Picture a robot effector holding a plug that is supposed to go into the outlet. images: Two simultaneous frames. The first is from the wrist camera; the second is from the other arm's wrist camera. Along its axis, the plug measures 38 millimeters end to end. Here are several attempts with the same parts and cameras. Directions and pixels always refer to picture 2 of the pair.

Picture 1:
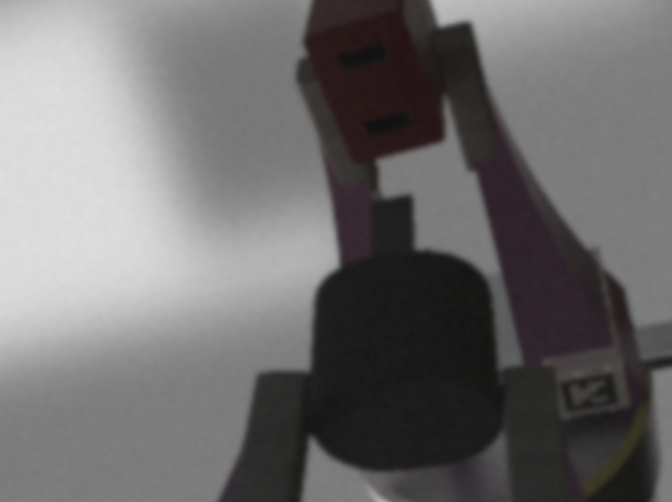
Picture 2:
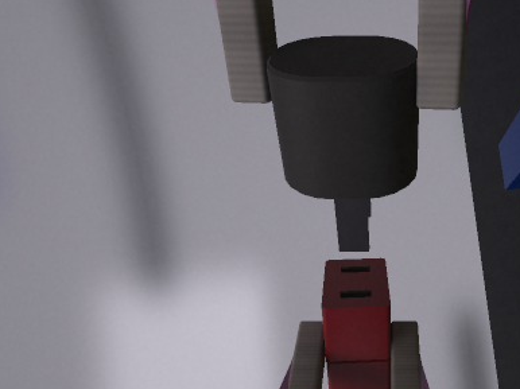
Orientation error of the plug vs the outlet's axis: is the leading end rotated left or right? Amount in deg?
right, 1 degree

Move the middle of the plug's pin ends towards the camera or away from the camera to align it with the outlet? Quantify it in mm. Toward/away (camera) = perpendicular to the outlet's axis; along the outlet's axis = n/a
away, 13.5 mm

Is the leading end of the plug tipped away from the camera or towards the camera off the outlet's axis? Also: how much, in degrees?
away, 11 degrees

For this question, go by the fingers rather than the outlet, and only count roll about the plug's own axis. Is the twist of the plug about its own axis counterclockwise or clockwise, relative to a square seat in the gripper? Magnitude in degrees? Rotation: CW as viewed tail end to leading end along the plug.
counterclockwise, 11 degrees

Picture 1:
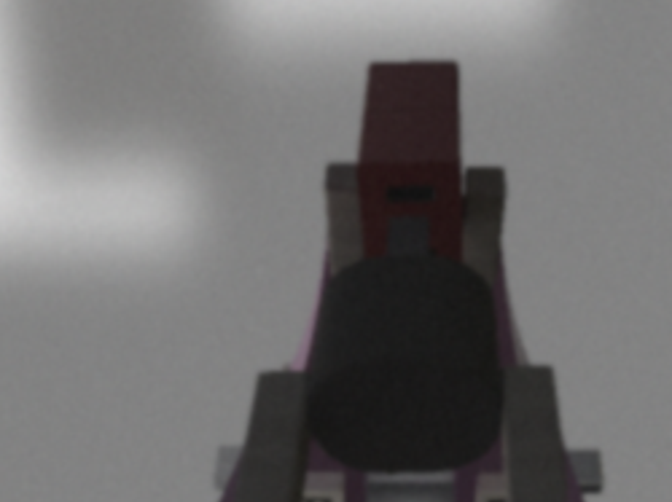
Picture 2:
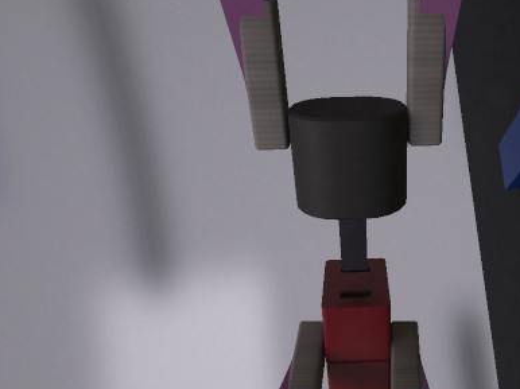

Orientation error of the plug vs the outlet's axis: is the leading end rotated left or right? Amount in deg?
0 degrees

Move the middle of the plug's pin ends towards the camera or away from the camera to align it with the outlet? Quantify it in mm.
0.0 mm

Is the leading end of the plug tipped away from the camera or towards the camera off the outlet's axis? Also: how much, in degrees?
0 degrees

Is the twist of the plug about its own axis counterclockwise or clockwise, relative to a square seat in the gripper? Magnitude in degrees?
0 degrees
